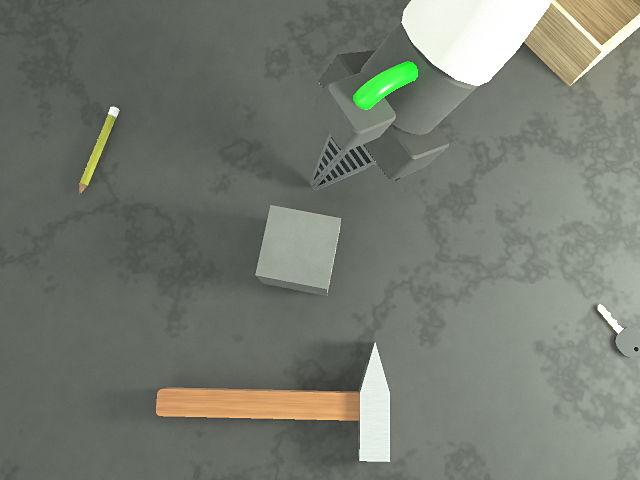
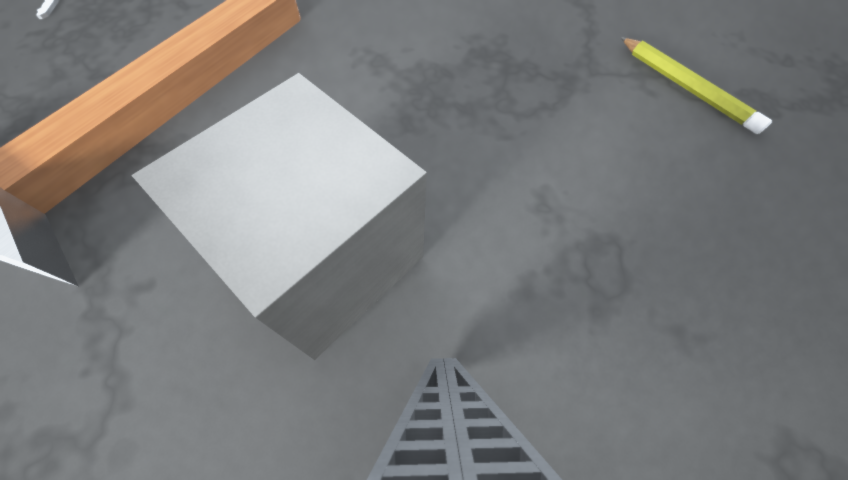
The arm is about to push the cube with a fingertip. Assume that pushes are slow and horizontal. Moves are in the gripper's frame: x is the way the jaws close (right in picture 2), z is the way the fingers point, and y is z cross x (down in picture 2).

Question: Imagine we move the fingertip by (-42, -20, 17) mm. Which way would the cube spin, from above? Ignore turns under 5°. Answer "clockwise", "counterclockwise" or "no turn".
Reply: clockwise

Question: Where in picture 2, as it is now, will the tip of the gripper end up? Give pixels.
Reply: (332, 301)

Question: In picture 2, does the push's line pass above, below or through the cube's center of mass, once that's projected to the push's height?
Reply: Below it
